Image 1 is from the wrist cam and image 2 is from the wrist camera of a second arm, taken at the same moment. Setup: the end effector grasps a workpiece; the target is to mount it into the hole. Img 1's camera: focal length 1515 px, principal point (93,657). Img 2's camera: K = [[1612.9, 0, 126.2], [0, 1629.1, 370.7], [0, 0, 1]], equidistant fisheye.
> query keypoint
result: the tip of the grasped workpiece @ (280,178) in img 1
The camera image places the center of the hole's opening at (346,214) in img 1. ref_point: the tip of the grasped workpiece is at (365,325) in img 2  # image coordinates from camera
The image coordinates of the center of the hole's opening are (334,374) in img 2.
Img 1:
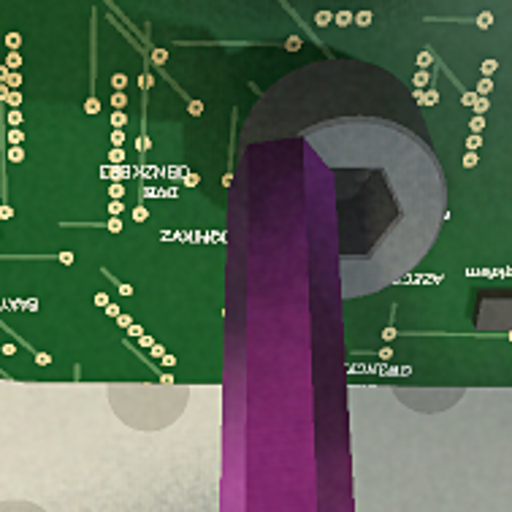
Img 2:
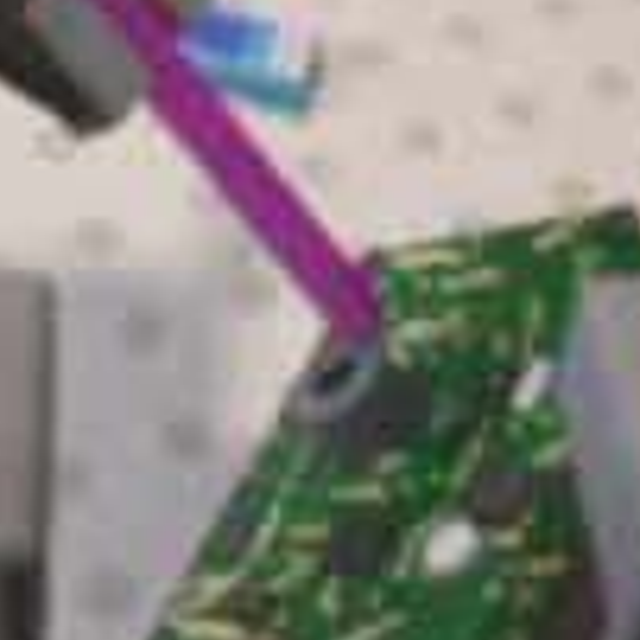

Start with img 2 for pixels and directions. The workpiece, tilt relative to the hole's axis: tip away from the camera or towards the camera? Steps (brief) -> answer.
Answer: If it were straight, the workpiece would be seen about 60° from end-on
It's seen about 66° from end-on
Its tail end leans 66 - 60 = 6° away from the camera, so its tip points towards the camera
Answer: towards

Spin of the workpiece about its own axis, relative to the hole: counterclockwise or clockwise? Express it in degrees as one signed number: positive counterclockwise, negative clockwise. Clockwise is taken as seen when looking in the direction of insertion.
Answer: 12
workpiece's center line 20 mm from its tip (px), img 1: (283,332)
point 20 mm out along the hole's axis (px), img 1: (380,351)
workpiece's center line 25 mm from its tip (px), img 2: (255,190)
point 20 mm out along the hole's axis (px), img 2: (249,275)
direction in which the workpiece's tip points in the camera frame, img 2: [0.63, 0.70, 0.33]
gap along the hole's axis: 2.5 mm
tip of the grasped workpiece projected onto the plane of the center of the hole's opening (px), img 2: (375,338)
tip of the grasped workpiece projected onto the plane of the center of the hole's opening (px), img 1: (277,163)
